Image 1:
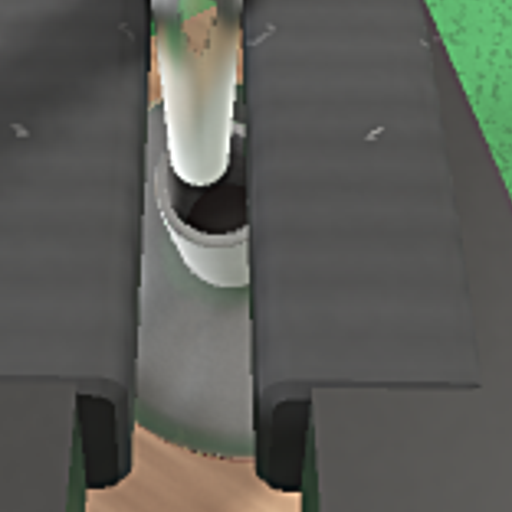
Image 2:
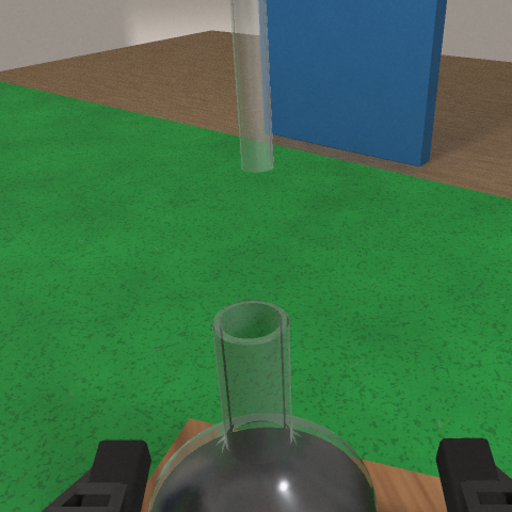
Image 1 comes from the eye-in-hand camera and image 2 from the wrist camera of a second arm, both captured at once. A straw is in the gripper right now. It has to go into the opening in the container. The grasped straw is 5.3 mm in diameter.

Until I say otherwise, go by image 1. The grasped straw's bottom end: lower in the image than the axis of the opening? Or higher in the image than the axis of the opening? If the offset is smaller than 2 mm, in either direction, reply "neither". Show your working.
Lower end at (199, 155), opening at (217, 181)
Gap along the axis ≈ 28.7 mm
Pushed straight in, it lands at (216, 215)
Its miss has a component of 34.0 px down in the image
Scale that way ≈ 9.14 px/mm
Offset = 34.0 / 9.14 = 3.7 mm
So: Lower

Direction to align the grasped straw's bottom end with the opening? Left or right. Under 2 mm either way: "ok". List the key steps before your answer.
Lower end at (199, 155), opening at (217, 181)
Gap along the axis ≈ 28.7 mm
Pushed straight in, it lands at (216, 215)
Its miss has a component of 0.9 px left
Scale that way ≈ 8.88 px/mm
Offset = 0.9 / 8.88 = 0.1 mm
So: ok

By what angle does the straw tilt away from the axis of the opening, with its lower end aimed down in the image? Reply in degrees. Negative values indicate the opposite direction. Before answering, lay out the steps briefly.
Lower end at (199, 155)
30 mm back along its center line: (198, 77)
If it were straight, that would be at (171, 58)
The difference has a component of 19.7 px down in the image
At about 13.78 px/mm, that's 19.7 / 13.78 = 1.4 mm
Its top leans asin(1.4 / 30) = 3° that way, so its lower end points up in the image
So: -3

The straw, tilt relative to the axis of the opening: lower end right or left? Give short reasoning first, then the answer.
Lower end at (199, 155)
30 mm back along its center line: (198, 77)
If it were straight, that would be at (171, 58)
The difference has a component of 26.5 px right
At about 14.08 px/mm, that's 26.5 / 14.08 = 1.9 mm
Its top leans asin(1.9 / 30) = 4° that way, so its lower end points left
So: Left

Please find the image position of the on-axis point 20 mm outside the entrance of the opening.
(206, 138)

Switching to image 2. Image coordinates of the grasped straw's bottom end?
(257, 167)

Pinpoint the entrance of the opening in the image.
(250, 320)

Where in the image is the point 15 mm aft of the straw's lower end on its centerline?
(252, 70)

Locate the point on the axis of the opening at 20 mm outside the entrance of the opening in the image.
(243, 222)

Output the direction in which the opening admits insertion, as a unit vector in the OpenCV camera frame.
[0.02, 0.84, 0.54]

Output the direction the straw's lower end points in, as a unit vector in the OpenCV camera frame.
[0.03, 0.88, 0.47]

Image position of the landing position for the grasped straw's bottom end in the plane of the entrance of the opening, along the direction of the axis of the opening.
(265, 312)

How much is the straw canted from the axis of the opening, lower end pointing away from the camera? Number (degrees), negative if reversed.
-5

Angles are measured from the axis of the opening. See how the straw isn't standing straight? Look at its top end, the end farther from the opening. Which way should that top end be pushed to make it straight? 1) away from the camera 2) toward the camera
2
